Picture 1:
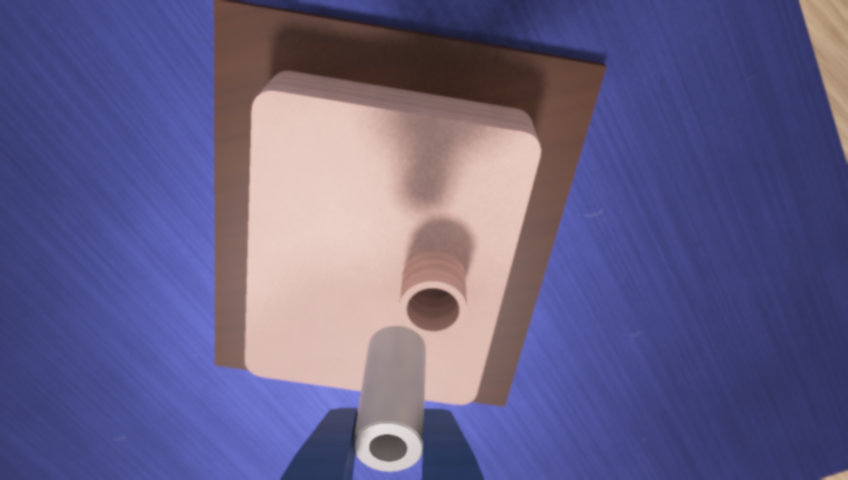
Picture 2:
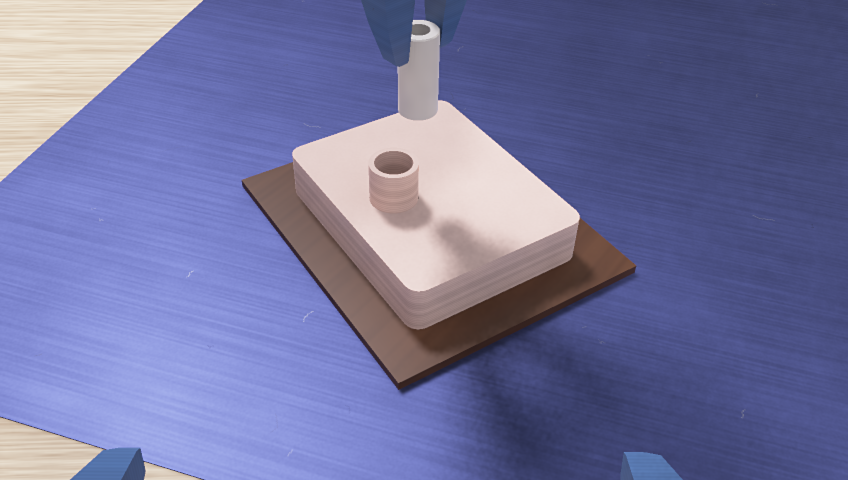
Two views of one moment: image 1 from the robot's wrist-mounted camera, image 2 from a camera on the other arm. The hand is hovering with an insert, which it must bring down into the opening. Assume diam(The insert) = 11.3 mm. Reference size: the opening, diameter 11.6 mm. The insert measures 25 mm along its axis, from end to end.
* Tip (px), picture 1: [396, 349]
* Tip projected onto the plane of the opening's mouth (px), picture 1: [402, 298]
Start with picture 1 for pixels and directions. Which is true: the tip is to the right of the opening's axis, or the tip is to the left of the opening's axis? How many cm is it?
Left, 0.7 cm
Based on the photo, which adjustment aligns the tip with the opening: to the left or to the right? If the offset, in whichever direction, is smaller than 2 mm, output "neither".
Right
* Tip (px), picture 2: [417, 109]
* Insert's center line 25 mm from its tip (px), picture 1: [388, 448]
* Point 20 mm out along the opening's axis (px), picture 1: [430, 370]
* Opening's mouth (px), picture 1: [433, 310]
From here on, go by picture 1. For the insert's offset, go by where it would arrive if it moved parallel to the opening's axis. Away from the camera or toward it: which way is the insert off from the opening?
toward
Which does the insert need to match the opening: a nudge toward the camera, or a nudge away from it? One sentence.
It needs a nudge away from the camera.
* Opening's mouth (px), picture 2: [393, 162]
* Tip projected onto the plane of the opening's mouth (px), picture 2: [416, 158]
